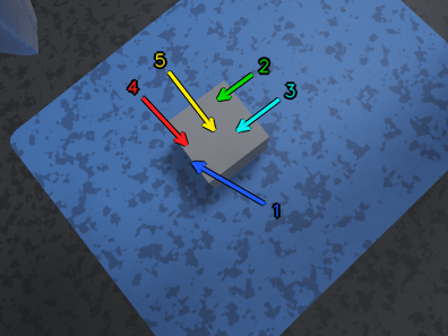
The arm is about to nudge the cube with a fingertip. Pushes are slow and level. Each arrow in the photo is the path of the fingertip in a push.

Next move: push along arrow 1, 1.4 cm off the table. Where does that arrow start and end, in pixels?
From (263, 203) to (194, 163)

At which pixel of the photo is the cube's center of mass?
(219, 137)

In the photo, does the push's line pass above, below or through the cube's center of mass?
Below it

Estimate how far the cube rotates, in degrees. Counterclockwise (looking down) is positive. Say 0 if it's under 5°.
-46
